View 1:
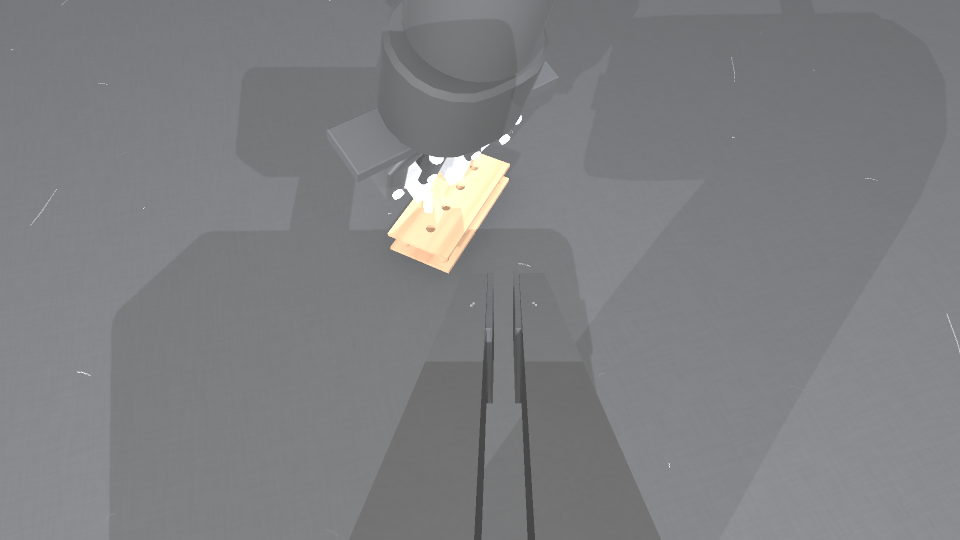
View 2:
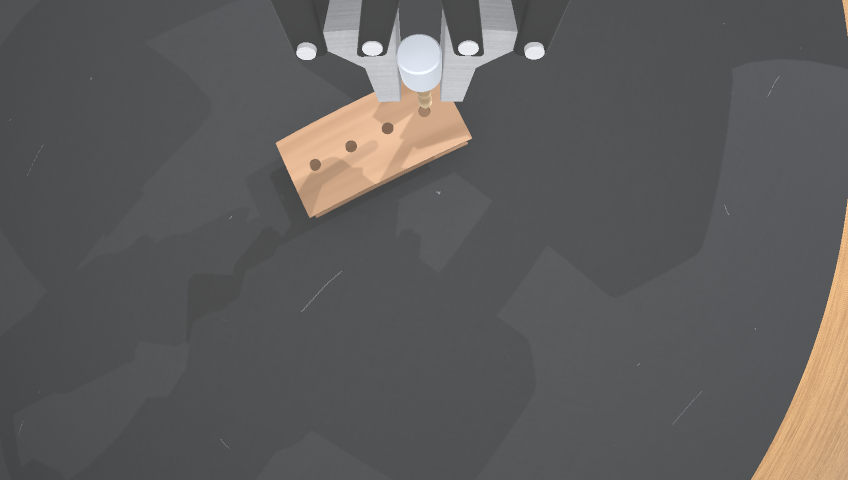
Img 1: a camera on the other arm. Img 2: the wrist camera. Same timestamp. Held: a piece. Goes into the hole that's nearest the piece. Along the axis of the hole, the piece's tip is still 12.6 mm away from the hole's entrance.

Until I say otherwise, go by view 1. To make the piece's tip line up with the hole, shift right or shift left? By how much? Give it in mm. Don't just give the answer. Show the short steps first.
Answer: Tip at (428, 210), hole at (430, 228)
Gap along the axis ≈ 12.6 mm
Pushed straight in, it lands at (430, 227)
Its miss has a component of 0.5 px left
Scale that way ≈ 2.14 px/mm
Offset = 0.5 / 2.14 = 0.2 mm
So: right, 0.2 mm

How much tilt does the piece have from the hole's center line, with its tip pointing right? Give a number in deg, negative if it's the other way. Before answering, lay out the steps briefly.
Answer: Tip at (428, 210)
10 mm back along its center line: (428, 194)
If it were straight, that would be at (426, 195)
The difference has a component of 1.5 px right
At about 2.28 px/mm, that's 1.5 / 2.28 = 0.7 mm
Its tail end leans asin(0.7 / 10) = 4° that way, so its tip points left
So: -4

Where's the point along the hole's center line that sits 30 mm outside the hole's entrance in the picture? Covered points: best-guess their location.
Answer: (426, 184)

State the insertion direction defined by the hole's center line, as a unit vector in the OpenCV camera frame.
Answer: [-0.01, 0.58, 0.81]

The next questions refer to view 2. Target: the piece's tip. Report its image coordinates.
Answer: (425, 102)

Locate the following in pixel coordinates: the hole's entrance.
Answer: (424, 111)

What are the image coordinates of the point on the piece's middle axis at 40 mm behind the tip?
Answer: (419, 55)

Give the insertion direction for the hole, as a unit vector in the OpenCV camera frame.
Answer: [-0.03, -0.07, 1.00]

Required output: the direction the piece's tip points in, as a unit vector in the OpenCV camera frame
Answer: [0.04, -0.07, 1.00]

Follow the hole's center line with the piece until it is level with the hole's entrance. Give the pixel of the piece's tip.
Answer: (424, 112)

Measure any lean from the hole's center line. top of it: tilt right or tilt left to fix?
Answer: right

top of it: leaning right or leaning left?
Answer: left
